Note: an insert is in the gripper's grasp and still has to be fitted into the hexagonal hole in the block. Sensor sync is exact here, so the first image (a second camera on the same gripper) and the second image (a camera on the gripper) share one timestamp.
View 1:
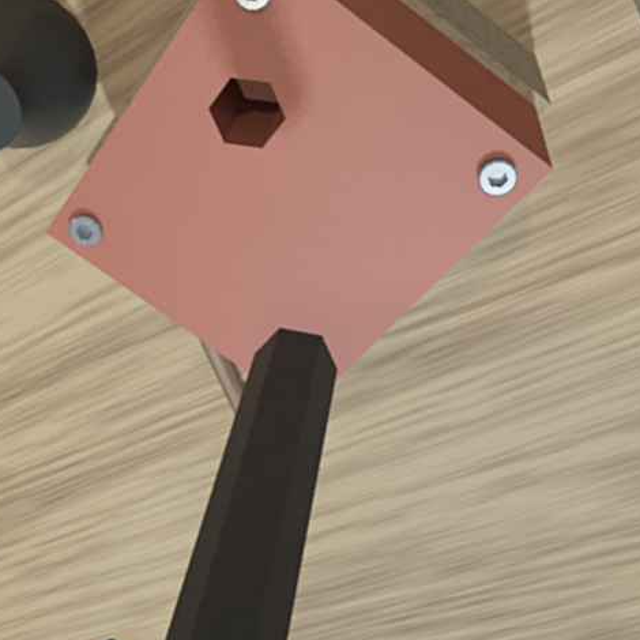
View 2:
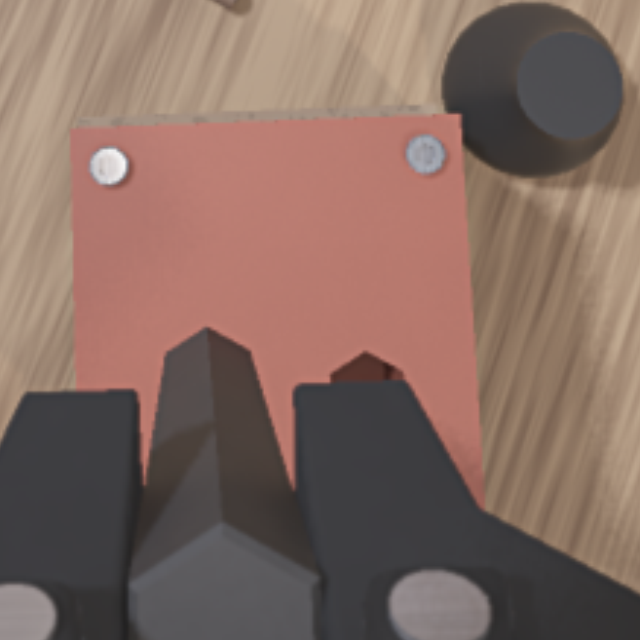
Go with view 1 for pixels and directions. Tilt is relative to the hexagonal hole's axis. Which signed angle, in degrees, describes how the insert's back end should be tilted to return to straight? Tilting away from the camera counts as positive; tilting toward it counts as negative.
-2°

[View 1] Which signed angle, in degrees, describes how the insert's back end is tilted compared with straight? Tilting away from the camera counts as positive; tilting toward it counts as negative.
+2°

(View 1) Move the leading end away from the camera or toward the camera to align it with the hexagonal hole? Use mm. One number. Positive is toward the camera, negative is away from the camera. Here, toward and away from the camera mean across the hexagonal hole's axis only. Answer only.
+17.4

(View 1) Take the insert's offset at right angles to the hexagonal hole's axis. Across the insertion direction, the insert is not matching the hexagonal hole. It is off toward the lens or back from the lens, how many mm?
Back from the lens, 17.4 mm.

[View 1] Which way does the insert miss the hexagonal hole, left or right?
right

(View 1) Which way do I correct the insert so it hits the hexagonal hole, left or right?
left
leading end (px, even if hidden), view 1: (296, 359)
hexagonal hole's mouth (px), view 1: (246, 113)
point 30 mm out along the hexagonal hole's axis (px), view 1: (211, 192)
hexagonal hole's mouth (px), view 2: (367, 395)
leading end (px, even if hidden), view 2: (208, 376)
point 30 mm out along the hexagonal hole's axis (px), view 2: (400, 450)
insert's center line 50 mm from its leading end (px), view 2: (215, 486)
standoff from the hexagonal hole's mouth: 34.9 mm
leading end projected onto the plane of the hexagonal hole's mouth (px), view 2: (208, 326)
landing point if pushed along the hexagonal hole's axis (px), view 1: (319, 242)

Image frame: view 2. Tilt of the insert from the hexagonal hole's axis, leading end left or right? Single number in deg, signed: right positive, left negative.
-1
